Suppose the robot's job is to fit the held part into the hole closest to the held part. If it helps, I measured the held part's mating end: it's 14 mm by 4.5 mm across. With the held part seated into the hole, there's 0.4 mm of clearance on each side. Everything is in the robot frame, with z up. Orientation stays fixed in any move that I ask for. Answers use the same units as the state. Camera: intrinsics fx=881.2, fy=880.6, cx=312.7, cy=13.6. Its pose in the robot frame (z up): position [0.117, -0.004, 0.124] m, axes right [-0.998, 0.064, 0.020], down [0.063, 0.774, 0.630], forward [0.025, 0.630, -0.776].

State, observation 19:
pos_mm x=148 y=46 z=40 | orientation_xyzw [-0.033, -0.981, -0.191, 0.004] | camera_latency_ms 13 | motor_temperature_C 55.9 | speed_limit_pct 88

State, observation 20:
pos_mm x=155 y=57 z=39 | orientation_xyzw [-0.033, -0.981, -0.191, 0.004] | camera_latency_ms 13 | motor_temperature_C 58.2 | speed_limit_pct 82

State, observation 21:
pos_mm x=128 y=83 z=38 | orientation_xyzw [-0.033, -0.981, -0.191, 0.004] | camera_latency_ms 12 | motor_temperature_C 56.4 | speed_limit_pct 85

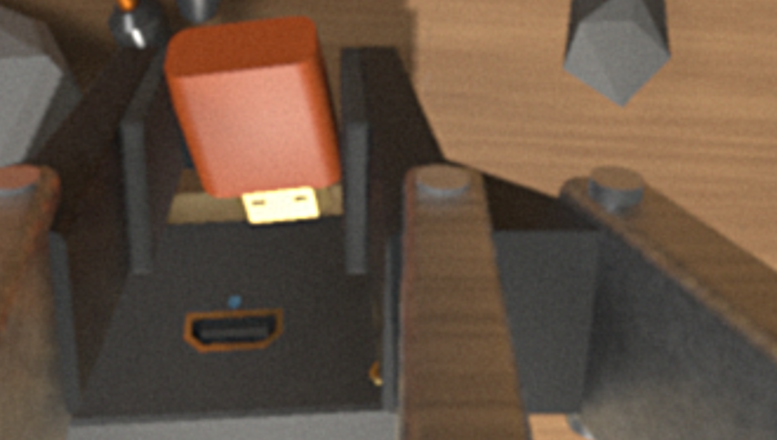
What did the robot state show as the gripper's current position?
x=128 y=83 z=38
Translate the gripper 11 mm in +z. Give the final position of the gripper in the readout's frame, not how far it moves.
x=128 y=83 z=49
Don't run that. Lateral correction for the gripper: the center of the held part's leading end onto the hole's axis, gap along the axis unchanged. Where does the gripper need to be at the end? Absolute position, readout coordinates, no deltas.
x=139 y=83 z=39
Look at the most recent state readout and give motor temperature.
56.4 C
